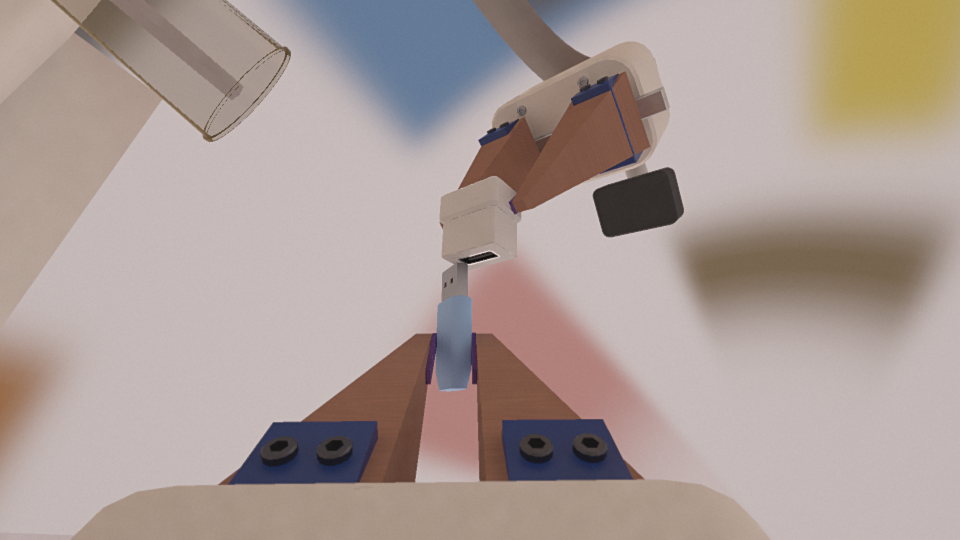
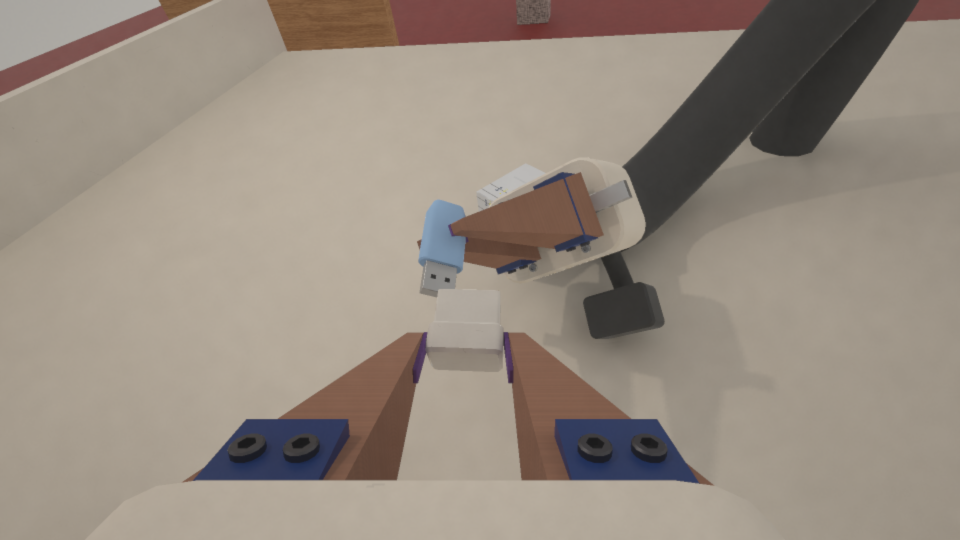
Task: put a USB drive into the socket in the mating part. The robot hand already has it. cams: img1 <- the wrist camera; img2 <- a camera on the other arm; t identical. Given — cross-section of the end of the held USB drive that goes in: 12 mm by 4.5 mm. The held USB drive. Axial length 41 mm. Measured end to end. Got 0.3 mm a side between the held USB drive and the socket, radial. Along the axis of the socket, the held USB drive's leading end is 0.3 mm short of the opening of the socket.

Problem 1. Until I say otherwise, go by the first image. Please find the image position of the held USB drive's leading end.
(454, 268)
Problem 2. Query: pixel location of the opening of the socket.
(478, 257)
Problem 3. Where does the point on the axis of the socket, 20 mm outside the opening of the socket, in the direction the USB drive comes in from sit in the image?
(477, 316)
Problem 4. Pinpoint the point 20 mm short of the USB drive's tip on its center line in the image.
(453, 324)
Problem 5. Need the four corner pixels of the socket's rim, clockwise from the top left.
(459, 259), (490, 250), (499, 256), (468, 264)
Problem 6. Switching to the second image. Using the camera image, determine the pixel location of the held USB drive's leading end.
(436, 294)
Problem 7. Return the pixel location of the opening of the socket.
(470, 299)
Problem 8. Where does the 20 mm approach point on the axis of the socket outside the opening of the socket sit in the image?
(474, 255)
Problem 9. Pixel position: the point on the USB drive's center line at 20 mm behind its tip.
(442, 249)
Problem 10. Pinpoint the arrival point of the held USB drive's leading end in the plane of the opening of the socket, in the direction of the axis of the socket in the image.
(436, 295)
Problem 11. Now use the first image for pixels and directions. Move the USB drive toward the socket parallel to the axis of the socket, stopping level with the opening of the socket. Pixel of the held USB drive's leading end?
(454, 267)
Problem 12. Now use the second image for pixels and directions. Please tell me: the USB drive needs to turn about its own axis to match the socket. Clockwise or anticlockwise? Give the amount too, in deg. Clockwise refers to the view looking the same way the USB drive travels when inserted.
25 deg clockwise
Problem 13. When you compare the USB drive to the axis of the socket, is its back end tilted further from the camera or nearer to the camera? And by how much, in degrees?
3 deg nearer
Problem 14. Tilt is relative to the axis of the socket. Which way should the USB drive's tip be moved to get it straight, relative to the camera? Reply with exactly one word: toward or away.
toward
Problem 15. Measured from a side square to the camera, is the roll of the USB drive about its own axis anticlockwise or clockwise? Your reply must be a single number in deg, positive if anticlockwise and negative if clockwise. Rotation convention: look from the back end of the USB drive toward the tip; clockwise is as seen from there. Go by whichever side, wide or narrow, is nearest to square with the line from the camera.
14
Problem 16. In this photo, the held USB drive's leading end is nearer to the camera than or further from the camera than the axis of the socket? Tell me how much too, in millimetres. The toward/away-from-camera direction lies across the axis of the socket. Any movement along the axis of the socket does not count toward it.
0 mm
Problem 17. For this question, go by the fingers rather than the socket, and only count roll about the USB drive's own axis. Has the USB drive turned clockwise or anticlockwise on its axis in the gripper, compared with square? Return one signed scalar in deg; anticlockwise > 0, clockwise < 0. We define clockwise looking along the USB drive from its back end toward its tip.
-27
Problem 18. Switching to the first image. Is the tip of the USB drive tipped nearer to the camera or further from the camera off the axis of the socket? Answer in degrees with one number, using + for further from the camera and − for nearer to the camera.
-2
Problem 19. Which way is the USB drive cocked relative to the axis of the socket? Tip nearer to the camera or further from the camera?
nearer
